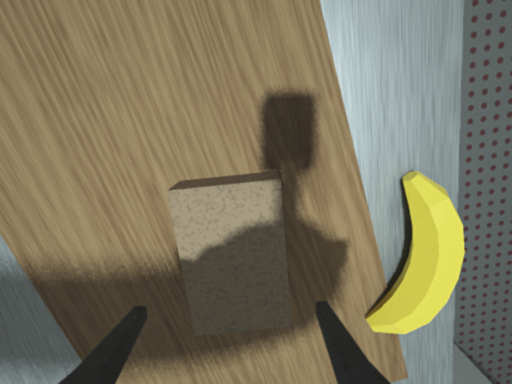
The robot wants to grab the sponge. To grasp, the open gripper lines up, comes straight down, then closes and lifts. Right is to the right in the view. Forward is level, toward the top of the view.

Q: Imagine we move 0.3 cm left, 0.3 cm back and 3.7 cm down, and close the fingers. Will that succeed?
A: No.

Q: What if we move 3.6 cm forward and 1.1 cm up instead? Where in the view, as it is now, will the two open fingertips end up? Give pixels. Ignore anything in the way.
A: [123, 246] and [329, 241]

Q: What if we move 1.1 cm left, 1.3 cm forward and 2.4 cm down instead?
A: [140, 256] and [283, 252]

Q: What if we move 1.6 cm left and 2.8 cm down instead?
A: [138, 274] and [273, 270]

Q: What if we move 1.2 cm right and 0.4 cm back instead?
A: [177, 318] and [343, 314]
